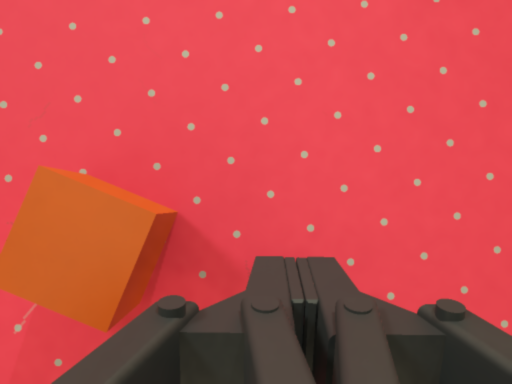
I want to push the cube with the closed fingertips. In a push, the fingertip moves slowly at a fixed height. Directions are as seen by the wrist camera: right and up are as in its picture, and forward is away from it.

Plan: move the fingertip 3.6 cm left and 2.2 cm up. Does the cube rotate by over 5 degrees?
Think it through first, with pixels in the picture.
The push goes from [293, 297] to [137, 199].
In the picture, it goes mostly left.
The center of mass is at [95, 242].
The push's line passes above the center of mass.
Pushing left, above the center of mass, turns it counterclockwise.
Answer: Yes.
